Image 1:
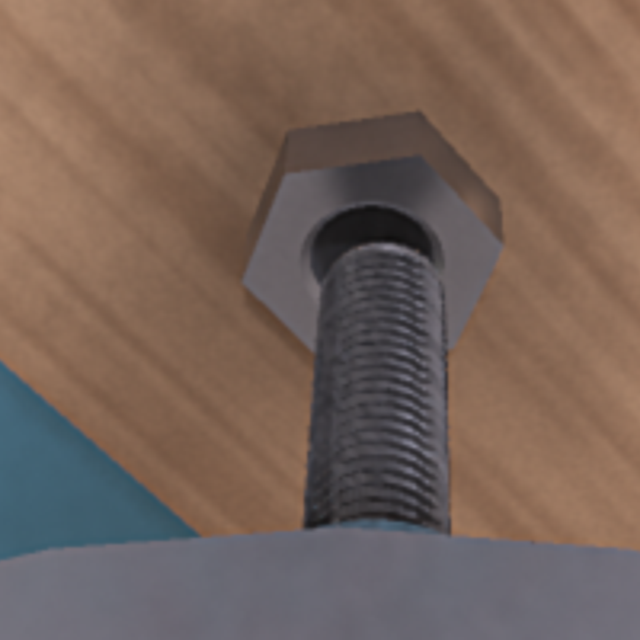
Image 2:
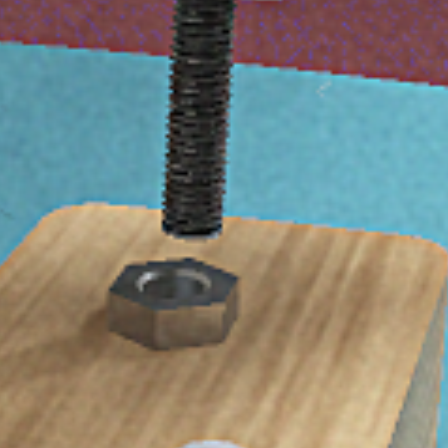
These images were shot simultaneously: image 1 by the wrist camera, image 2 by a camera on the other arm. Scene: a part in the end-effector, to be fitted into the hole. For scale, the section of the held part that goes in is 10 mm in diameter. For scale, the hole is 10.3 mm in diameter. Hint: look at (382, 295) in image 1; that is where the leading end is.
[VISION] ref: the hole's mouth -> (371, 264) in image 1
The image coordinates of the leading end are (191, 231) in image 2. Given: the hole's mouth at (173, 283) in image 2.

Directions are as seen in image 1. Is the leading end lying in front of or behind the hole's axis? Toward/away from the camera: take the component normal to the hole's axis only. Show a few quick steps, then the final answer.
Image 1: leading end at (382, 295), hole at (371, 264)
Image 2: leading end at (191, 231), hole at (173, 283)
Let g be the gap along the axis, d the offset away from image 1's camera, and s the offset to the right in image 1
s ≈ 0.9 mm
In image 1 it looks 2.4 mm out along the axis: 0.54 g + 0.84 d = 2.4
In image 2 it looks 8.4 mm out along the axis: 0.91 g - 0.23 d - 0.34 s = 8.4
Solving: g = 8.9 mm, d = -2.8 mm
=> in front
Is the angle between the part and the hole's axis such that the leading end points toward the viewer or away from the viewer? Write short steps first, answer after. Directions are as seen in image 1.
Leading end at (382, 295)
30 mm back along its center line: (376, 521)
If it were straight, that would be at (380, 547)
The difference has a component of 25.6 px toward the viewer
At about 11.45 px/mm, that's 25.6 / 11.45 = 2.2 mm
Its back end leans asin(2.2 / 30) = 4° that way, so its leading end points away from the viewer
=> away
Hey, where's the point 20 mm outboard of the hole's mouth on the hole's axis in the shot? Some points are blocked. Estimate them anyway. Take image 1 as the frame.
(369, 410)
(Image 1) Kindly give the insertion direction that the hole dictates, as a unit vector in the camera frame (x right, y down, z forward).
[0.02, -0.64, 0.77]
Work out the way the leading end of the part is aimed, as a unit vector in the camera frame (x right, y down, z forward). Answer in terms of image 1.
[0.03, -0.58, 0.81]
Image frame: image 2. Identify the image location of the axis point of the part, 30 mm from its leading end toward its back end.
(202, 49)
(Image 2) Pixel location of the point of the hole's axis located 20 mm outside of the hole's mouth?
(173, 167)
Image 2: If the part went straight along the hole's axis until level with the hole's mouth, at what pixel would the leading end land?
(191, 281)
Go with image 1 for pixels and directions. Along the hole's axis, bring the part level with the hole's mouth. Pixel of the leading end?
(383, 235)
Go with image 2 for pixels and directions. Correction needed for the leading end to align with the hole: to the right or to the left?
left
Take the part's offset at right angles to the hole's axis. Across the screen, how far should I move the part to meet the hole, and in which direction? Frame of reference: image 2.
2.8 mm to the left
